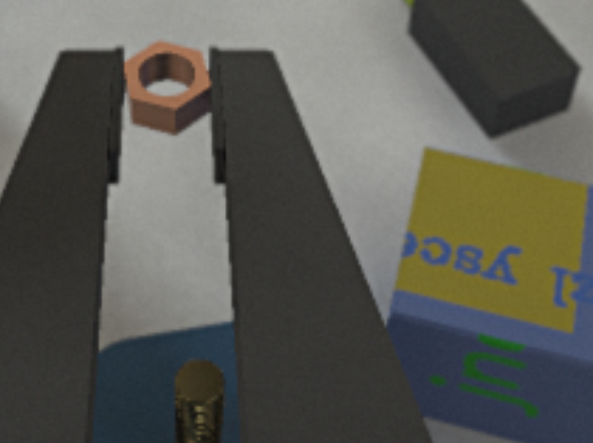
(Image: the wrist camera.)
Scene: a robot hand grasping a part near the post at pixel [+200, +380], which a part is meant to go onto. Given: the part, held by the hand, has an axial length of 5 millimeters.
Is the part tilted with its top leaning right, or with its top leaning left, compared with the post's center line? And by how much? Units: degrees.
left, 0.8°

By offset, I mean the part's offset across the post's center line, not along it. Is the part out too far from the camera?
Yes

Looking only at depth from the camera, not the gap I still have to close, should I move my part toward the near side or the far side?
Toward the near side.

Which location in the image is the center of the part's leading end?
(167, 102)

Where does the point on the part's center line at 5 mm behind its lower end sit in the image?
(166, 74)

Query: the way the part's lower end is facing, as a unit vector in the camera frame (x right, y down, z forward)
[0.01, 0.74, 0.67]

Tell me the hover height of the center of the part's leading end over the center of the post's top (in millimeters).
20 mm

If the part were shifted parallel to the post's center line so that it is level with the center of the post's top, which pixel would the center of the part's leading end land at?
(167, 201)
